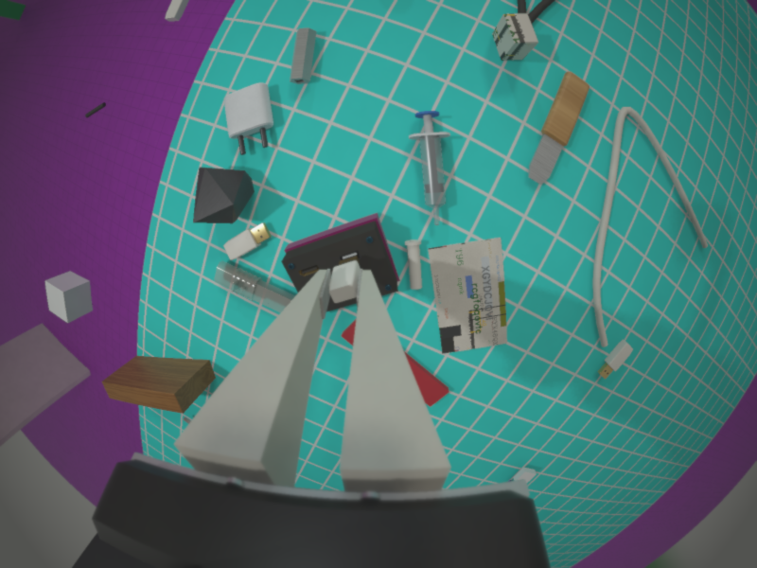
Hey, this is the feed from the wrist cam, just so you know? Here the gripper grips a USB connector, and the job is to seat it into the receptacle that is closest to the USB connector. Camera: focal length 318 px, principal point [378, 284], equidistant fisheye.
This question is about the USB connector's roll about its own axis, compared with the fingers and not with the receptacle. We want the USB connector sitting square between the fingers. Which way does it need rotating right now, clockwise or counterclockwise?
It needs rotating clockwise, by 20°.
